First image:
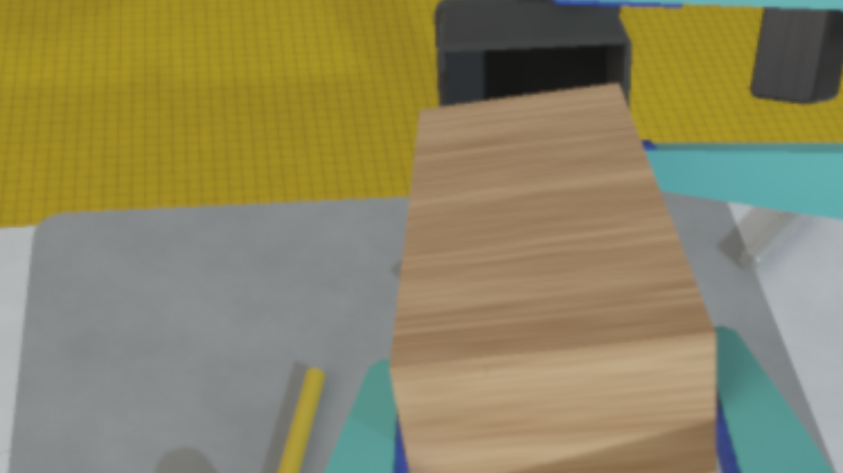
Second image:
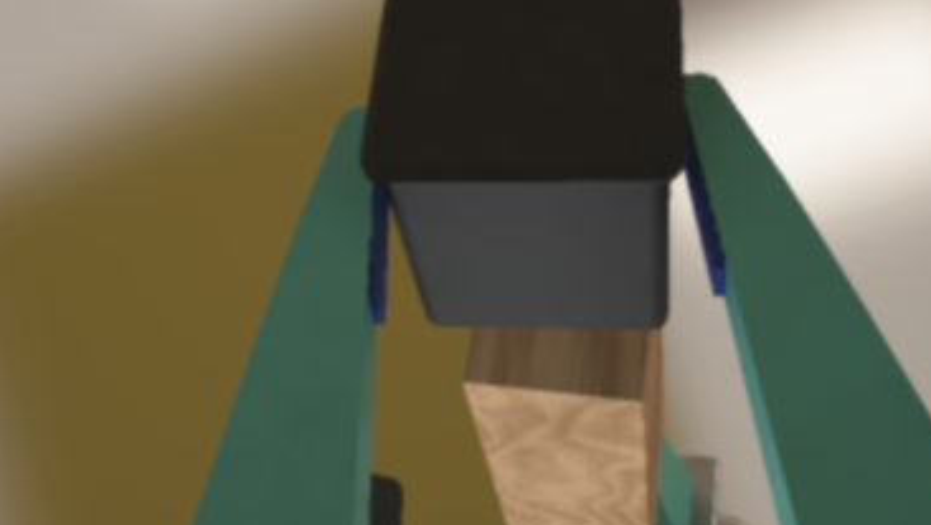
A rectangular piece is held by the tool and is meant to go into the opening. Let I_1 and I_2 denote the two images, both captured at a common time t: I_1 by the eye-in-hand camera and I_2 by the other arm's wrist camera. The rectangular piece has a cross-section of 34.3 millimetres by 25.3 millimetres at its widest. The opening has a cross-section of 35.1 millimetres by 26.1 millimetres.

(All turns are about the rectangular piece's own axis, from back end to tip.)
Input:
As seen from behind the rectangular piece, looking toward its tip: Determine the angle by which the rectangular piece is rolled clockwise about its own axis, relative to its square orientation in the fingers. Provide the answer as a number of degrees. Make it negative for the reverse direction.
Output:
0
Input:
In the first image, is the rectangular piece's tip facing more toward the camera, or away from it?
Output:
Away
